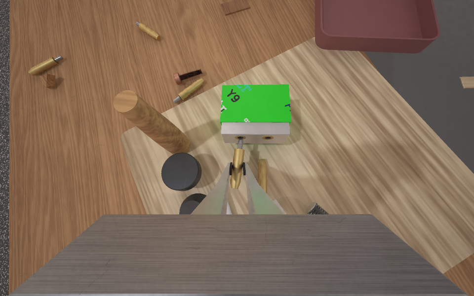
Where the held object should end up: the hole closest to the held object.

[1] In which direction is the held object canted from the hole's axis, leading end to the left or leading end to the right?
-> Right
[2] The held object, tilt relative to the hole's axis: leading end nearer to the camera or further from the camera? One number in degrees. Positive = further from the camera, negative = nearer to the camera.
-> -3
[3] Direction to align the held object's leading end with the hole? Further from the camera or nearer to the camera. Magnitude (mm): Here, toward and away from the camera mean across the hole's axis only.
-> Unclear from this view: probably between 13.0 mm nearer and 1.0 mm further. I'd look again from closer, or from another side.
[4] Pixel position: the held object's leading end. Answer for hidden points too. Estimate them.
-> [240, 139]
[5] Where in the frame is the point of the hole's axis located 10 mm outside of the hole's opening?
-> [240, 147]
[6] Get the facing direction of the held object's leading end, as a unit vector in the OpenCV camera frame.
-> [0.13, -0.97, 0.23]
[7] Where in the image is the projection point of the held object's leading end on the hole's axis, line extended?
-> [240, 138]
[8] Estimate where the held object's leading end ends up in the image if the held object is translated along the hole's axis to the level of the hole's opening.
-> [240, 139]
